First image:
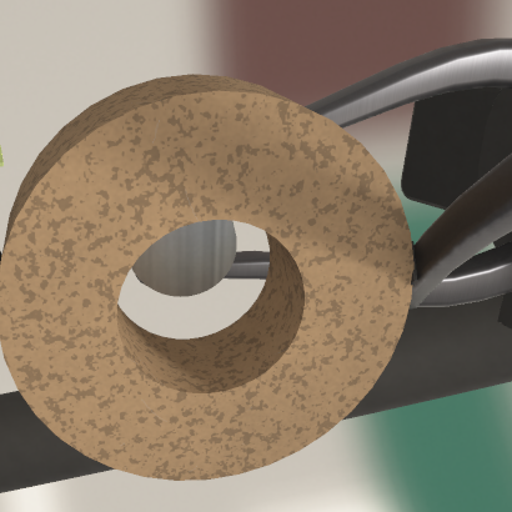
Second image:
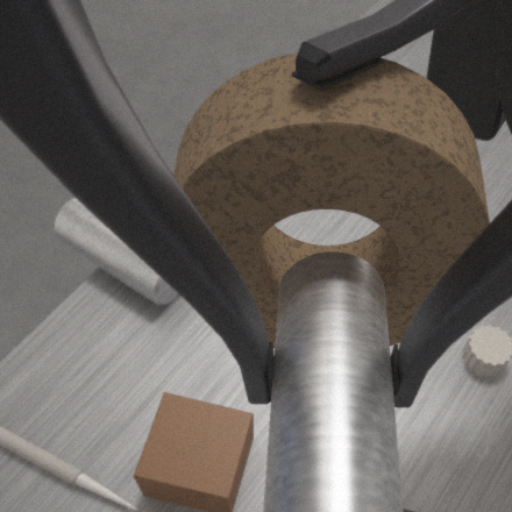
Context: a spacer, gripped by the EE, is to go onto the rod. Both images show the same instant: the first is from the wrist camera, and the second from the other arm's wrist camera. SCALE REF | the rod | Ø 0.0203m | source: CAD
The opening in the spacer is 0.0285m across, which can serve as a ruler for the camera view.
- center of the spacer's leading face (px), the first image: (189, 265)
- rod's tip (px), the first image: (181, 245)
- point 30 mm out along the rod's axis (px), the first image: (181, 318)
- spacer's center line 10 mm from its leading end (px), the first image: (200, 288)
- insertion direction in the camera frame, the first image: [0.02, -0.45, 0.89]
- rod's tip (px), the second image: (331, 295)
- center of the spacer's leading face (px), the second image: (326, 264)
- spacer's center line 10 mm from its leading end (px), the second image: (326, 227)
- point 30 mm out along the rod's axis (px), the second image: (331, 204)
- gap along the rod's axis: 7.1 mm
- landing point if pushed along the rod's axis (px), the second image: (326, 288)
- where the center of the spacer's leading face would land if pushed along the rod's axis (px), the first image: (189, 251)
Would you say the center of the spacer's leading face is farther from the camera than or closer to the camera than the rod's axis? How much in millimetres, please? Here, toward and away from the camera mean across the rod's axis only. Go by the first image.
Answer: 1.1 mm farther
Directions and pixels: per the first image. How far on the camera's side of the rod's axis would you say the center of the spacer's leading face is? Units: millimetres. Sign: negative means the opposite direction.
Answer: -1.1
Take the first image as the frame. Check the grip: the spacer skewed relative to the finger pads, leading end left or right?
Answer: left
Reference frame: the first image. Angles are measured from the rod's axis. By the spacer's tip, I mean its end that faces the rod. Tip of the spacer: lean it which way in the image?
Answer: Right
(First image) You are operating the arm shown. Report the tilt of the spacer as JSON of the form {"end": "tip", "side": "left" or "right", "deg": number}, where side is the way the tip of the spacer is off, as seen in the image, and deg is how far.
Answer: {"end": "tip", "side": "left", "deg": 9}
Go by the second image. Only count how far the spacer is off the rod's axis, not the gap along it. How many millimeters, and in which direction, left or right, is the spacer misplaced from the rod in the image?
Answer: 1.0 mm, left
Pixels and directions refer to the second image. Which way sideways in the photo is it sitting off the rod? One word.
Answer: left
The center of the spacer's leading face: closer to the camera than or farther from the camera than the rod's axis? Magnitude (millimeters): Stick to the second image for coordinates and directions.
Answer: 1.6 mm closer
